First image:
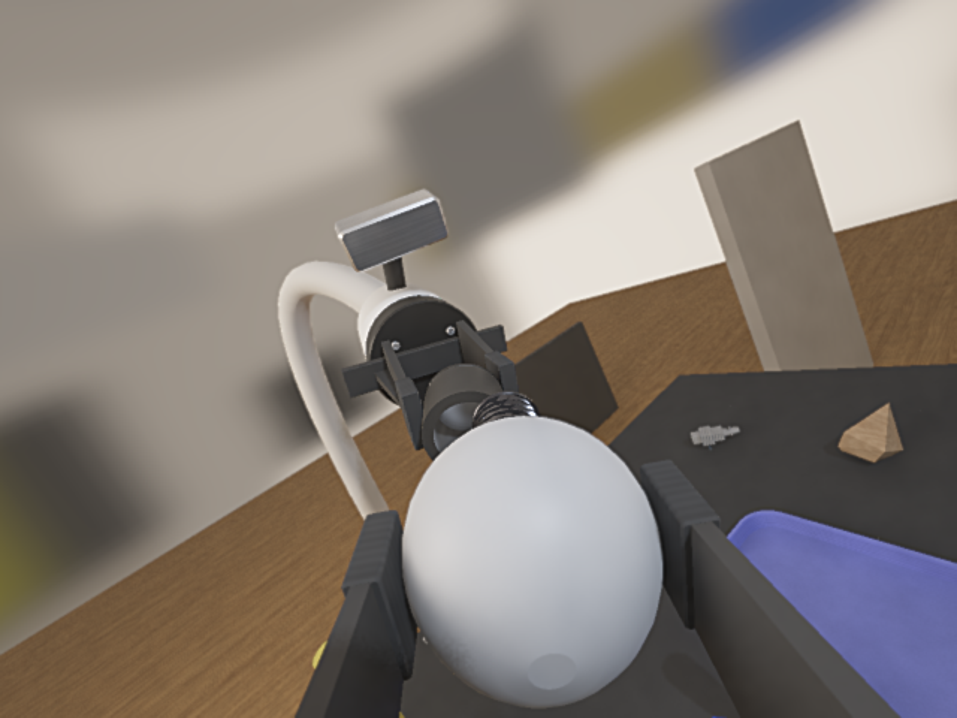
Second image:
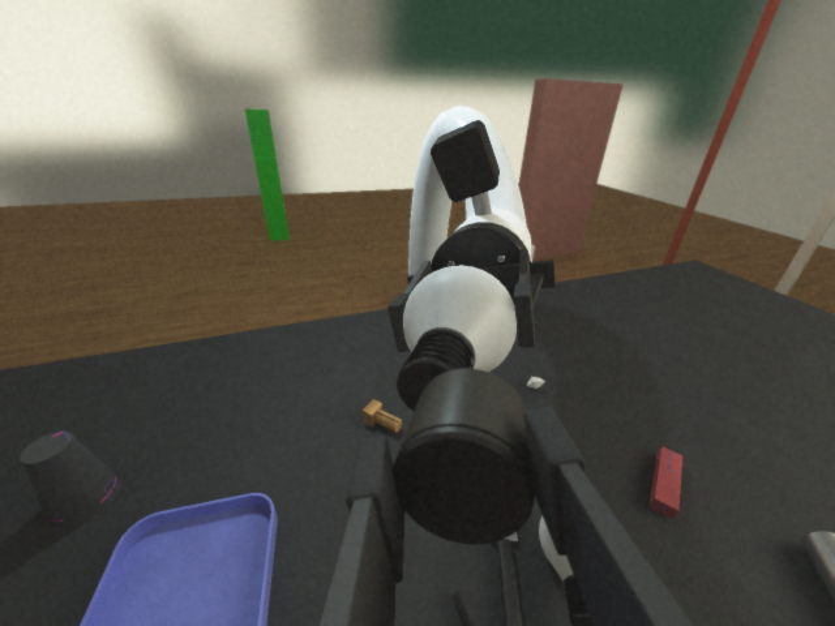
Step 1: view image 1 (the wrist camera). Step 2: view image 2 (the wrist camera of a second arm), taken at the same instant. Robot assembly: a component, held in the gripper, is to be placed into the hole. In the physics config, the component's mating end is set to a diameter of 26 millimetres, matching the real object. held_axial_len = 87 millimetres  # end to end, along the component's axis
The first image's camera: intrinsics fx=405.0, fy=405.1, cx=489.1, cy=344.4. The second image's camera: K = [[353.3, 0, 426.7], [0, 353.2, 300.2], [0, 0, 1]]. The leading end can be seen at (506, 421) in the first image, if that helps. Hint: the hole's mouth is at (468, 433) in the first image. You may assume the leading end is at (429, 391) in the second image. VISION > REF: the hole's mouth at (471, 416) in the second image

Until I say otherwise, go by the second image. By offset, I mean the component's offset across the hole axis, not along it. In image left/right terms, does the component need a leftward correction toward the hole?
No
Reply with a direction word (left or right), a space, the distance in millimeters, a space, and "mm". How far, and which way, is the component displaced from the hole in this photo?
left 15.9 mm
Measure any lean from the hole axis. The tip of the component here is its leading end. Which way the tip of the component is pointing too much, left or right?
It points too much to the left.
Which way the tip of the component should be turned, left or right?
It should be turned to the right.
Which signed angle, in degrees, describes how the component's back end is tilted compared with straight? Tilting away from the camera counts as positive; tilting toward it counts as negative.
-3°
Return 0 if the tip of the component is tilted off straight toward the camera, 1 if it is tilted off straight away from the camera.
1
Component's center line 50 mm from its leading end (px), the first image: (523, 514)
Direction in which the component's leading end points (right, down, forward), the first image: [-0.05, -0.29, 0.96]
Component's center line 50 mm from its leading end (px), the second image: (455, 330)
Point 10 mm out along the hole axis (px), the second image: (473, 399)
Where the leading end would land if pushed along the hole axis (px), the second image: (425, 402)
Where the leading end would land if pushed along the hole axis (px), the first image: (503, 412)
